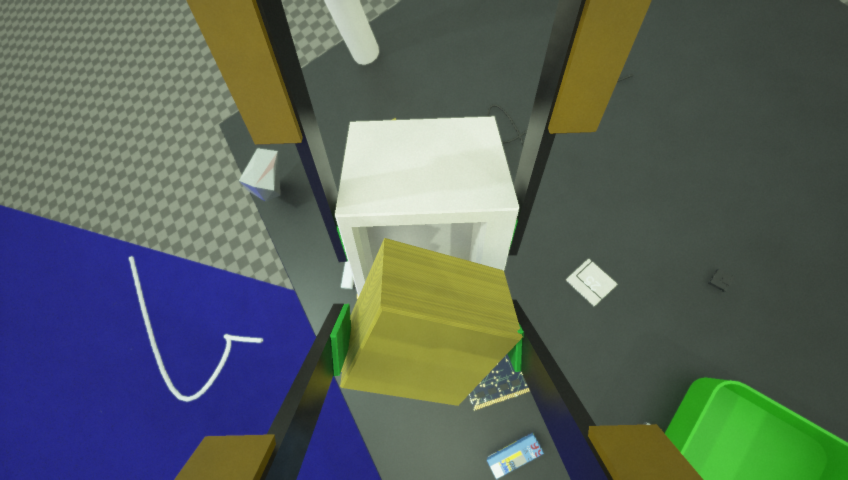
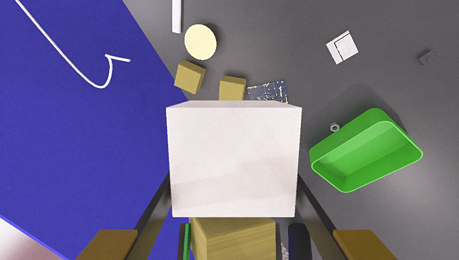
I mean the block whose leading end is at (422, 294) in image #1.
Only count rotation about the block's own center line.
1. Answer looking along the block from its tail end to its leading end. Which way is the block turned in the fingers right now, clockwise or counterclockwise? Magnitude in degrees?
clockwise, 22.3 degrees

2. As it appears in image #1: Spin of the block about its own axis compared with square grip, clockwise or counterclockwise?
clockwise

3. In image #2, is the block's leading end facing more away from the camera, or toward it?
toward
